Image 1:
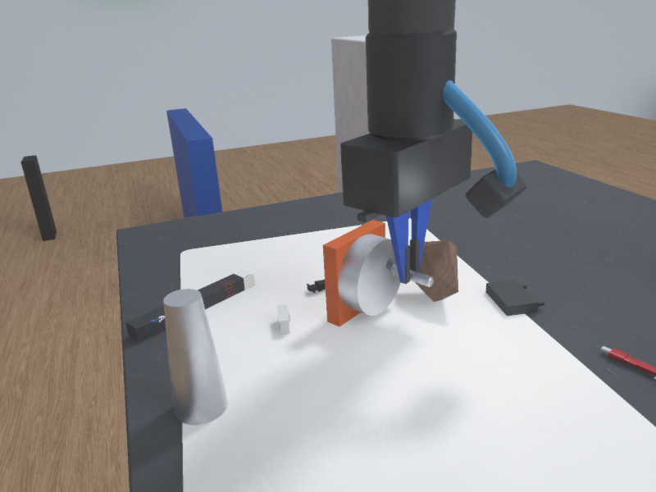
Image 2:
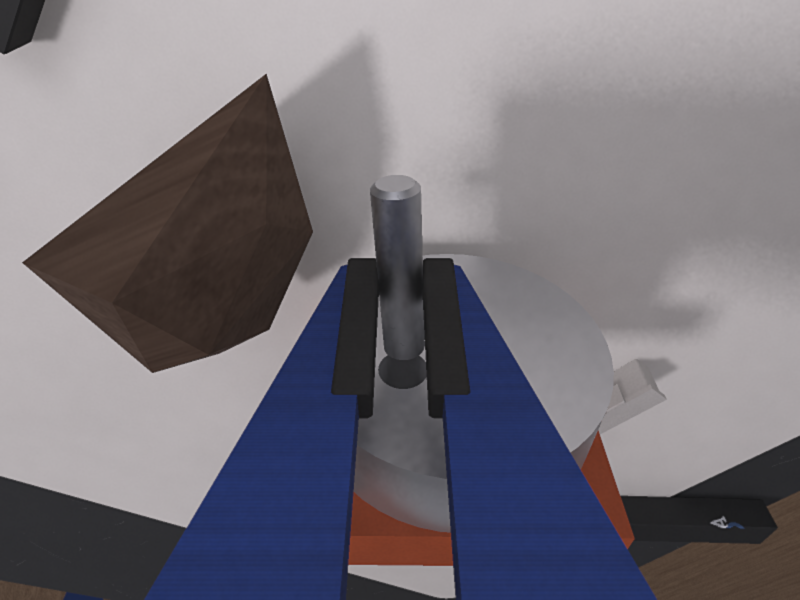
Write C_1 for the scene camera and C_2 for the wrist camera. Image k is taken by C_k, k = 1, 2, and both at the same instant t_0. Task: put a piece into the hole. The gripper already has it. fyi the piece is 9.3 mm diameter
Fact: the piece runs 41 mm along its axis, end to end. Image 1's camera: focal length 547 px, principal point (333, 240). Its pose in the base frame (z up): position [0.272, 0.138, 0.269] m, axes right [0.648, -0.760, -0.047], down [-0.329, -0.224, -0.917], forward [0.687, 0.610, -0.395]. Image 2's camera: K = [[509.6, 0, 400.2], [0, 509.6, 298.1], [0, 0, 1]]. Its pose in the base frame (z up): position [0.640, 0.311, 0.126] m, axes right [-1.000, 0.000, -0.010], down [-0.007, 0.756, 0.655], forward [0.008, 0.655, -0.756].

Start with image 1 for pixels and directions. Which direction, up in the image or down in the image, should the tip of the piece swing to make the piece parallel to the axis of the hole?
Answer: down

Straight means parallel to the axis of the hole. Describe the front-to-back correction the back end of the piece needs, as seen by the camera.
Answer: Leaning toward the camera

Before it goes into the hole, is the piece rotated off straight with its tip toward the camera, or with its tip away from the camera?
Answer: It's rotated with its tip toward the camera.

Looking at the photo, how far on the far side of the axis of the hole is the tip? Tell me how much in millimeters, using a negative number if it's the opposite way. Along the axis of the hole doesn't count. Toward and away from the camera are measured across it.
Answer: 1.8
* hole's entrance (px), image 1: (389, 264)
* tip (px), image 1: (391, 268)
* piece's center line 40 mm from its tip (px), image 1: (430, 282)
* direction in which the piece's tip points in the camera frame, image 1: [-0.79, -0.27, 0.55]
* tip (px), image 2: (404, 349)
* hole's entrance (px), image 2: (403, 369)
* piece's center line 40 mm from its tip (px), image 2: (395, 186)
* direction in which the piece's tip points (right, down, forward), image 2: [0.05, 0.79, 0.61]
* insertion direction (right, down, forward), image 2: [0.00, 0.76, 0.66]
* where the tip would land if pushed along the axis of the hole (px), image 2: (404, 356)
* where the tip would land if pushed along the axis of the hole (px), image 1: (389, 268)
